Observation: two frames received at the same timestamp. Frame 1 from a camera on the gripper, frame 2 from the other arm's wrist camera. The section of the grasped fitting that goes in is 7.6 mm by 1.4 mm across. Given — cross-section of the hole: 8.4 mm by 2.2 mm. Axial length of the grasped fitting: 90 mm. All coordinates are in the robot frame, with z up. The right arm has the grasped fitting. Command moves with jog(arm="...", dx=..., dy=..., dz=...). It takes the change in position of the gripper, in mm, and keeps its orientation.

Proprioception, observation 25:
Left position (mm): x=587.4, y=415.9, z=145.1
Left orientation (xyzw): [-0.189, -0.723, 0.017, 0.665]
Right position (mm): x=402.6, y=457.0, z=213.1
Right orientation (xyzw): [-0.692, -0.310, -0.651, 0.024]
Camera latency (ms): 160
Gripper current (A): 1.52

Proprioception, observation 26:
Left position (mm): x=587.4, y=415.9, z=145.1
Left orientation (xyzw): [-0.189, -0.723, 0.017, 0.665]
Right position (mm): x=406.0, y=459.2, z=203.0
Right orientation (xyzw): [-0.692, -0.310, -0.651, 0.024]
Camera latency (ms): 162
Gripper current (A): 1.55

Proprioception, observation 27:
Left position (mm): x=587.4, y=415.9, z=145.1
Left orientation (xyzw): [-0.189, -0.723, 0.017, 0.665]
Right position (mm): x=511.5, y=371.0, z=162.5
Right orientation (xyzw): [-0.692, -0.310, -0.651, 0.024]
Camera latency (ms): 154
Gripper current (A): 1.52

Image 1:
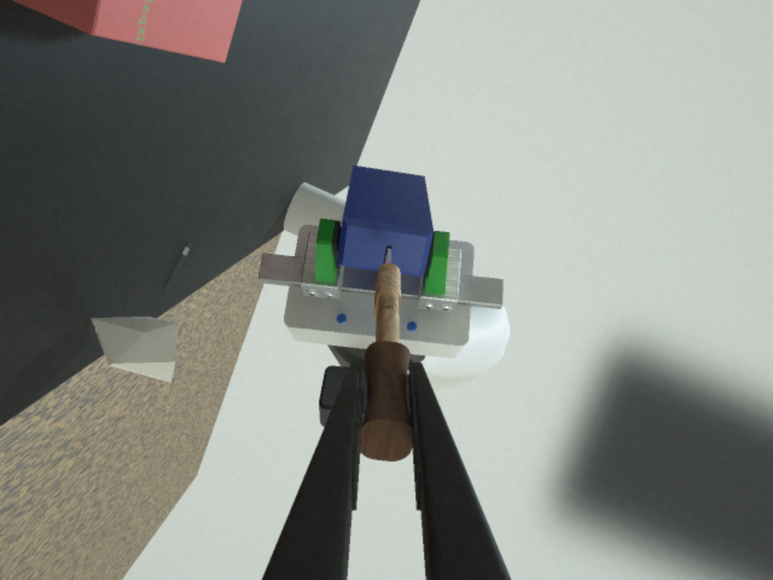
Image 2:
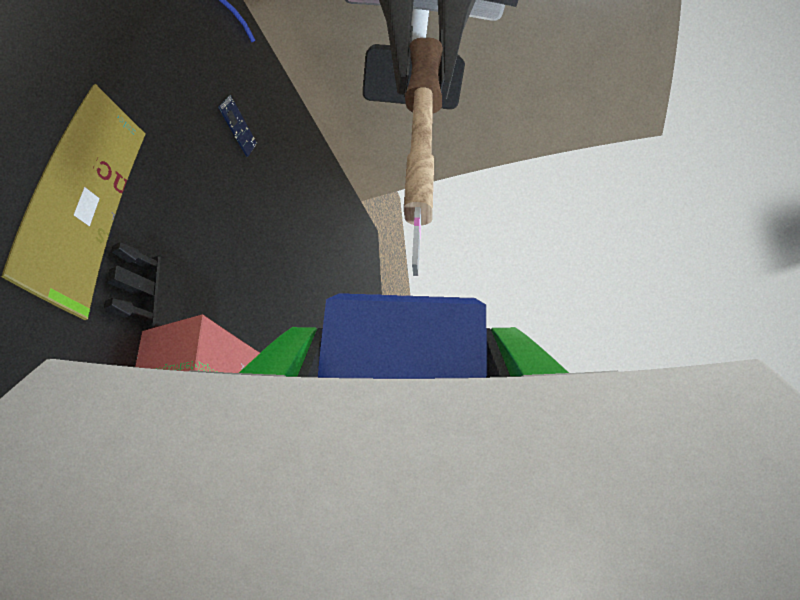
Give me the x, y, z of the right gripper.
x=511.5, y=371.0, z=162.5
